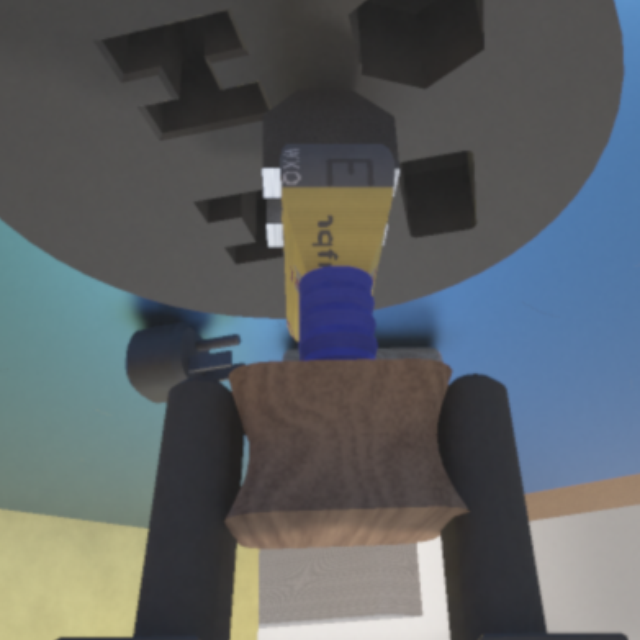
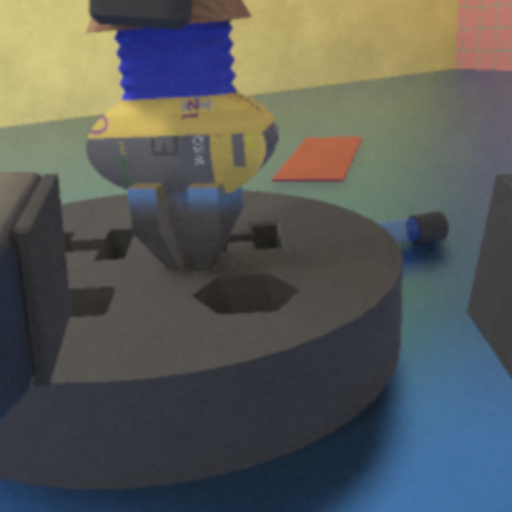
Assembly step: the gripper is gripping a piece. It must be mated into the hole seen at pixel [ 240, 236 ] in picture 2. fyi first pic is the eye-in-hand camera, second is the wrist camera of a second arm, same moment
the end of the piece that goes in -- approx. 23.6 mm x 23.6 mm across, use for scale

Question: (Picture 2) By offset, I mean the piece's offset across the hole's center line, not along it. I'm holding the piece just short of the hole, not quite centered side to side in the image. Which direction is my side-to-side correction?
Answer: Rightward.
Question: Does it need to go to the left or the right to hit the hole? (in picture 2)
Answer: right
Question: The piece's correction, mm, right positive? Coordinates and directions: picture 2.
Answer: 14 mm
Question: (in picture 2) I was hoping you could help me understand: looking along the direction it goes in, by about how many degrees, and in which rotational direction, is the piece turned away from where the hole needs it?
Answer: 16° clockwise
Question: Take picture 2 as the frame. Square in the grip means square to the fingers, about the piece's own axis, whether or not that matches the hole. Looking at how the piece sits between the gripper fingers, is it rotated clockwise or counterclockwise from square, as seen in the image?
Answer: Clockwise
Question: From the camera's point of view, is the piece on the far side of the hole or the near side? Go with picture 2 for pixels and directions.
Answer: The near side
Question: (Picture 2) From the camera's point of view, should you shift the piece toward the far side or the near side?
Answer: The far side
